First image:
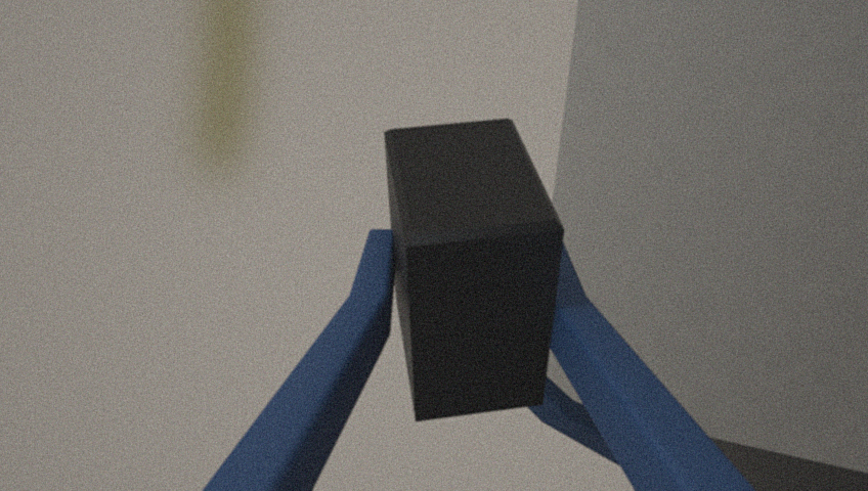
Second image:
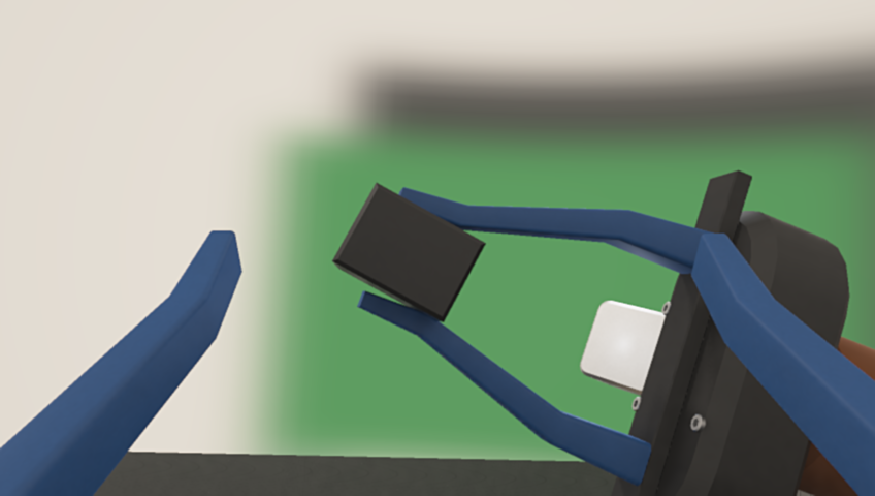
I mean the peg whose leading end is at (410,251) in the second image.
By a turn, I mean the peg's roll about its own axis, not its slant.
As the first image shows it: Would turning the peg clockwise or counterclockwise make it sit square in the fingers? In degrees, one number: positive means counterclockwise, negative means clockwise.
-9

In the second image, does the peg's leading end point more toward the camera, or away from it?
toward

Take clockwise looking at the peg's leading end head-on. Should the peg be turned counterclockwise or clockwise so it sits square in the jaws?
counterclockwise

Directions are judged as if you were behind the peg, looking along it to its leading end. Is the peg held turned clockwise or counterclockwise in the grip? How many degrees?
counterclockwise, 9 degrees

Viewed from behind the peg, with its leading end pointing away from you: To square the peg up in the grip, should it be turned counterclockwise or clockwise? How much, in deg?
clockwise, 9 degrees

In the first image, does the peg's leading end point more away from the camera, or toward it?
away
